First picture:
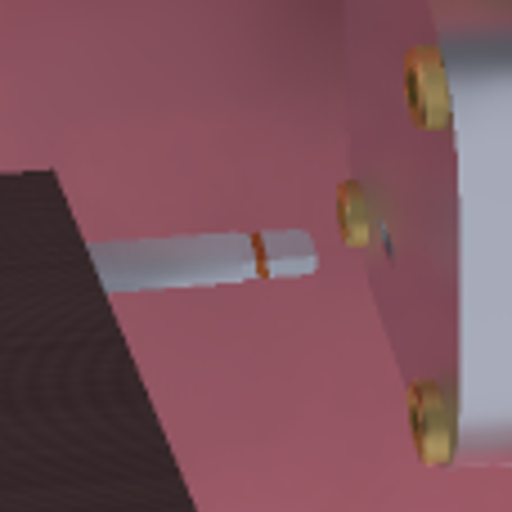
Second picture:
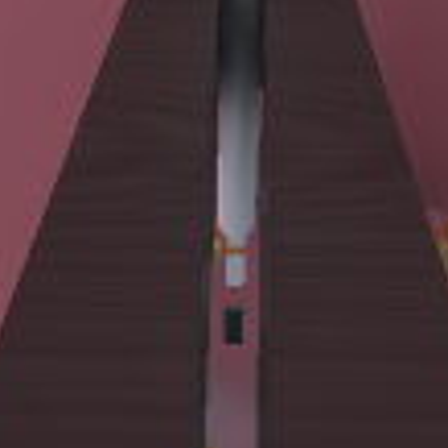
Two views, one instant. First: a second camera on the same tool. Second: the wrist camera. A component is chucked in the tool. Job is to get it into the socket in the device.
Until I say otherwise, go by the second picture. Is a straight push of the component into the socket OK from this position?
Yes. It's lined up and straight, so slide it straight in.
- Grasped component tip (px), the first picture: [313, 250]
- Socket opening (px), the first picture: [386, 245]
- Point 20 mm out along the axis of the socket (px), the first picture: [140, 264]
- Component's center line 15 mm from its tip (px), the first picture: [128, 265]
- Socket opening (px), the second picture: [233, 323]
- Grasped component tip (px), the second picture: [235, 273]
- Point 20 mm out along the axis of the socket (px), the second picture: [238, 148]
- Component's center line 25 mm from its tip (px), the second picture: [240, 45]
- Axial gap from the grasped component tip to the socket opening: 6 mm
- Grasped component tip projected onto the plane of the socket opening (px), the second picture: [233, 323]
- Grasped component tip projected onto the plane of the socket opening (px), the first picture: [387, 244]
